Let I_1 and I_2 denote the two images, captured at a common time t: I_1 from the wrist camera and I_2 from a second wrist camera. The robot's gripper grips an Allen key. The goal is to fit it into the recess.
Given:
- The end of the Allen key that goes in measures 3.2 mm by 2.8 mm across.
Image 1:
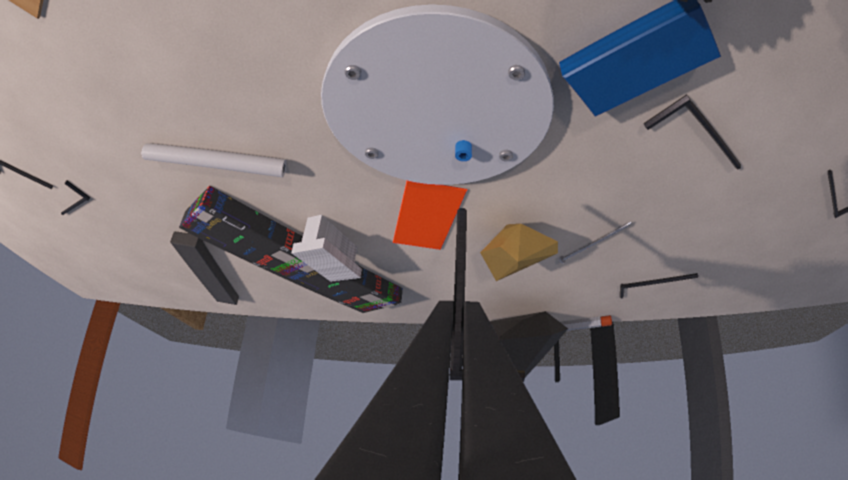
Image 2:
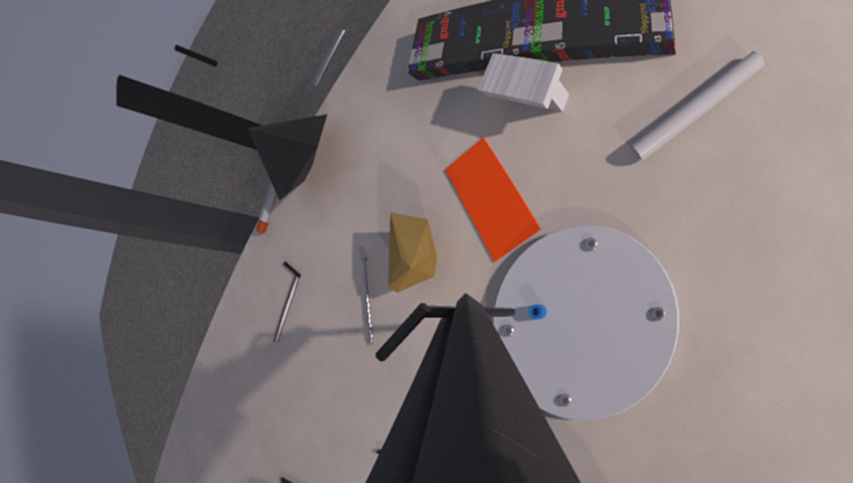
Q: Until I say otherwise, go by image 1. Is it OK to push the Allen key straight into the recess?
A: Yes. It's lined up and straight, so slide it straight in.
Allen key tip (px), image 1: [462, 209]
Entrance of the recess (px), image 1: [463, 156]
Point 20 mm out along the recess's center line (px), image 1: [462, 202]
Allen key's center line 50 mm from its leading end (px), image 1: [456, 364]
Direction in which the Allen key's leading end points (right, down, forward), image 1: [0.07, -0.87, 0.50]
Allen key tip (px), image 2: [511, 312]
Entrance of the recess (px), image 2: [535, 311]
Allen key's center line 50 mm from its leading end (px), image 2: [428, 311]
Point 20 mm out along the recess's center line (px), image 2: [515, 312]
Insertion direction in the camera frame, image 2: [0.59, 0.14, 0.80]
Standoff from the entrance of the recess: 23.1 mm
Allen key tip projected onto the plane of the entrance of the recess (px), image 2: [535, 311]
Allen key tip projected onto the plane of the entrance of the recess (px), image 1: [463, 155]
